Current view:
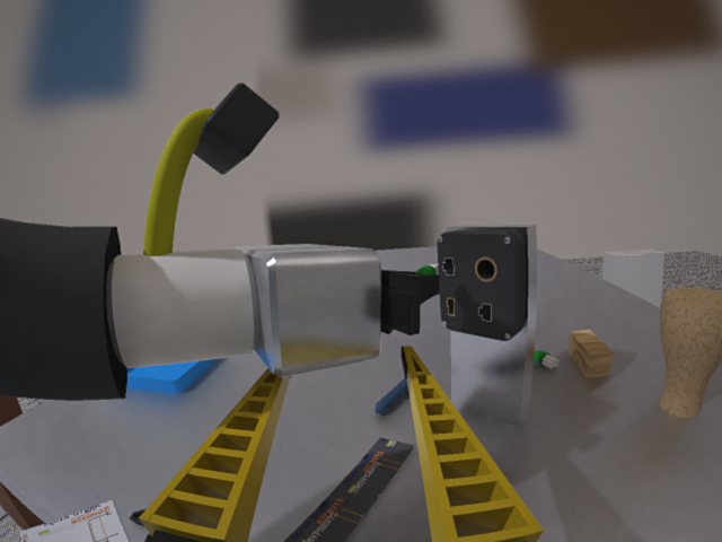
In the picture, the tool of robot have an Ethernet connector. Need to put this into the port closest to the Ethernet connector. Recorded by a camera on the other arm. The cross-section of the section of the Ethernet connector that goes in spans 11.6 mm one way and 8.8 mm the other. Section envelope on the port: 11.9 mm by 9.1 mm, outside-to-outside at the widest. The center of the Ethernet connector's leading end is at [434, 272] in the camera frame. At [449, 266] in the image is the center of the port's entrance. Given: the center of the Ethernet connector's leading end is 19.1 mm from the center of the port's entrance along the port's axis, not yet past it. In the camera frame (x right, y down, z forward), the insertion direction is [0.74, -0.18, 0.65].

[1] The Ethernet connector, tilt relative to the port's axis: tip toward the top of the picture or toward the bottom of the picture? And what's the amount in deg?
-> Hard to tell from this view: probably between 15 degrees up and 14 degrees down. I'd look again from closer, or from another side.

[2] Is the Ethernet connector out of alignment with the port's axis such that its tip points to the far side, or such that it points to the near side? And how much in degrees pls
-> Hard to tell from this view: probably between 9 degrees to the far side and 38 degrees to the far side. I'd look again from closer, or from another side.

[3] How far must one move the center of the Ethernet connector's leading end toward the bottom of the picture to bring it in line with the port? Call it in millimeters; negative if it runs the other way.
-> -0.7

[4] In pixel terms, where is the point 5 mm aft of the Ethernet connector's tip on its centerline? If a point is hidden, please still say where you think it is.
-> [432, 274]

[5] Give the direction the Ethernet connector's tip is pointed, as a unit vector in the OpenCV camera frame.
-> [0.44, -0.20, 0.88]

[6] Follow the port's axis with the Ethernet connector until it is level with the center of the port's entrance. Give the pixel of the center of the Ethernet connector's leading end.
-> [449, 267]
